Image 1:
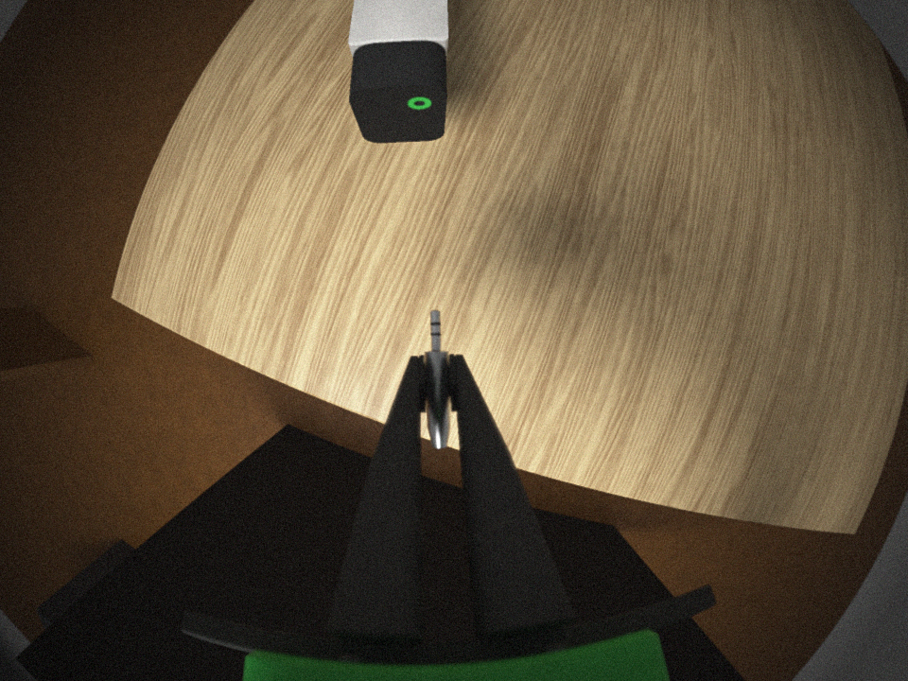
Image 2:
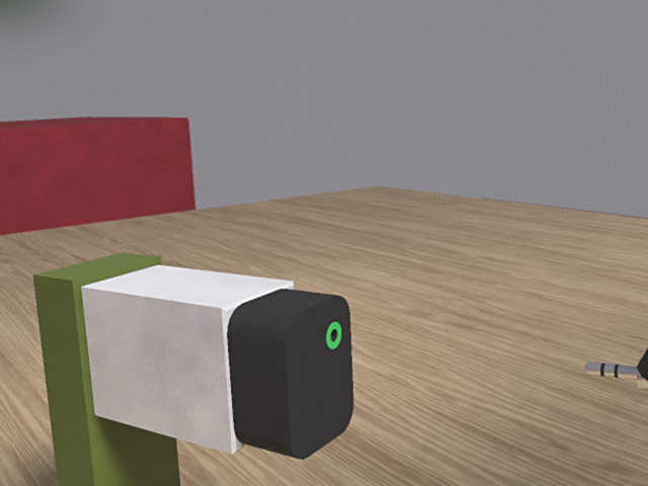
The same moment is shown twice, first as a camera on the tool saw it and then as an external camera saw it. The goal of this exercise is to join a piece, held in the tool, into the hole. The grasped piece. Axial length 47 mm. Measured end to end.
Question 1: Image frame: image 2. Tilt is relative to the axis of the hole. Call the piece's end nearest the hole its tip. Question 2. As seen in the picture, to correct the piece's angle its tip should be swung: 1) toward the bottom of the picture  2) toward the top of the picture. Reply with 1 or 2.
2

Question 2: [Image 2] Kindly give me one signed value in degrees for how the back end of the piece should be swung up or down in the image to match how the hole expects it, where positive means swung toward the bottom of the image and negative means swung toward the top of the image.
+3°

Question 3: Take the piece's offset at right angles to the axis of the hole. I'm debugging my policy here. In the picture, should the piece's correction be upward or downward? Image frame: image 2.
Downward

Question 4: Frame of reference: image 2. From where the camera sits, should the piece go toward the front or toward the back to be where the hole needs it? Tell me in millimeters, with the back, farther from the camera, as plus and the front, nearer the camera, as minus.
-4 mm

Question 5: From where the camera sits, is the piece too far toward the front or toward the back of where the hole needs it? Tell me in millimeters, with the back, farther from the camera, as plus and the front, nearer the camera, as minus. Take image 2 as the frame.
+4 mm
